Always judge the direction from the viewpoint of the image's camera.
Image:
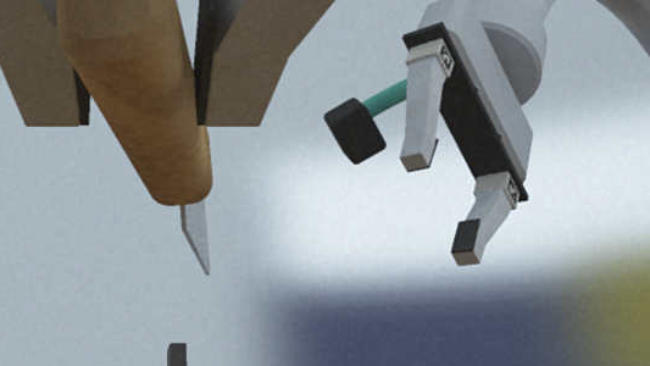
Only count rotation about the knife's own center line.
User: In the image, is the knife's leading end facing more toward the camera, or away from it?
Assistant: away

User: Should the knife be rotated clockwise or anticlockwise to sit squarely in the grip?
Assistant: clockwise
